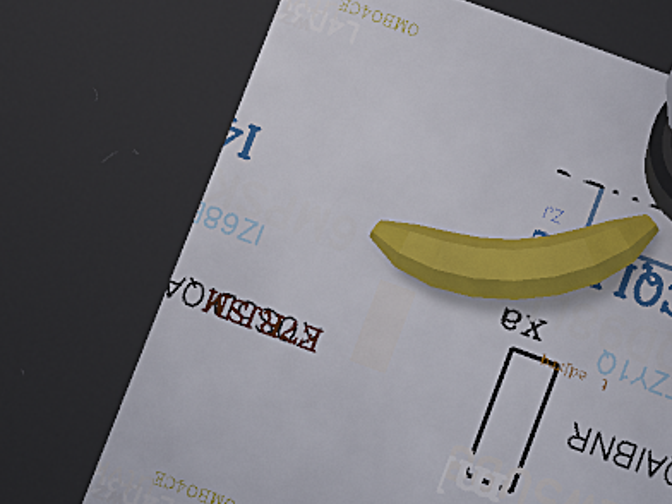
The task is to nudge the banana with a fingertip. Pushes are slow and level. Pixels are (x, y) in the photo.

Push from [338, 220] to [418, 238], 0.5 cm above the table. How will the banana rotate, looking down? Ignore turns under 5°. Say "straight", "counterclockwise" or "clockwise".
straight
